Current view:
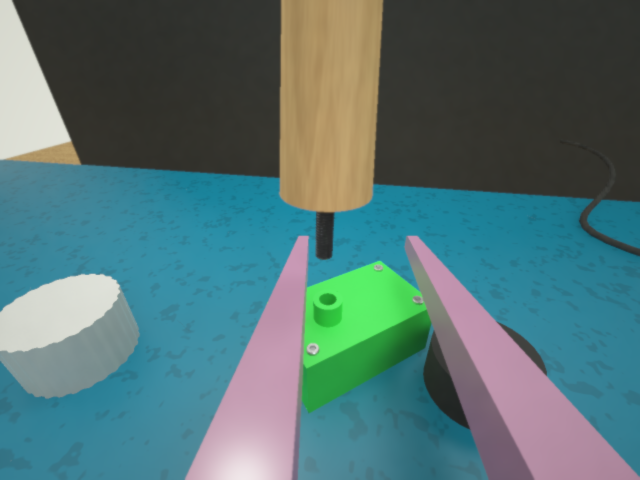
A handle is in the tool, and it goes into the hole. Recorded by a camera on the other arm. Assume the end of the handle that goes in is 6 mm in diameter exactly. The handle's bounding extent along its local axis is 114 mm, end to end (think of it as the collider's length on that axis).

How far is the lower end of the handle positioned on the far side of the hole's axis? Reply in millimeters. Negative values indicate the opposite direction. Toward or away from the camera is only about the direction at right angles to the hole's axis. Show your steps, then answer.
Lower end at (323,255), hole at (327,299)
Gap along the axis ≈ 26.2 mm
Pushed straight in, it lands at (324,312)
Its miss has a component of 13.2 px closer to the camera
Scale that way ≈ 1.79 px/mm
Offset = 13.2 / 1.79 = 7.4 mm
So: -7.4

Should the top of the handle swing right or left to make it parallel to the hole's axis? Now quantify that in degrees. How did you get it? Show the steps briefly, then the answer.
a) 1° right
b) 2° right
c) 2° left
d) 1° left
Lower end at (323,255)
50 mm back along its center line: (329,91)
If it were straight, that would be at (323,91)
The difference has a component of 6.1 px right
At about 3.93 px/mm, that's 6.1 / 3.93 = 1.6 mm
Its top leans asin(1.6 / 50) = 2° that way, so its lower end points left
So: c

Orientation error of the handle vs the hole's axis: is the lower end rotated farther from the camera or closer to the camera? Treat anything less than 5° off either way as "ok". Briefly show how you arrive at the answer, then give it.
If it were straight, the handle would be seen about 56° from end-on
It's seen about 57° from end-on
Its top leans 57 - 56 = 1° farther from the camera, so its lower end points closer to the camera
So: ok
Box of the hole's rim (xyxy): [319, 293, 336, 305]
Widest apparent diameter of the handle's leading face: 17 px
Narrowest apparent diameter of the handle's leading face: 9 px
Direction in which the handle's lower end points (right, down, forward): [-0.02, 0.87, 0.50]
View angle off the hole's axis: 48°
